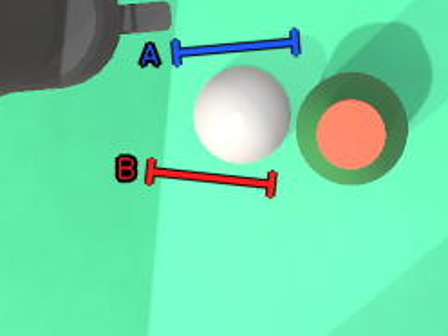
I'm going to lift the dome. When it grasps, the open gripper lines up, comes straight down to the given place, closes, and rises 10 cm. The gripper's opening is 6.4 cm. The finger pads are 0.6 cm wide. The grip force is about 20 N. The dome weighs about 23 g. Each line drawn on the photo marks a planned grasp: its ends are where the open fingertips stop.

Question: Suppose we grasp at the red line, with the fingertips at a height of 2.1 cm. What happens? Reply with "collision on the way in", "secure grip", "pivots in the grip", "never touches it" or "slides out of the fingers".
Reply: never touches it
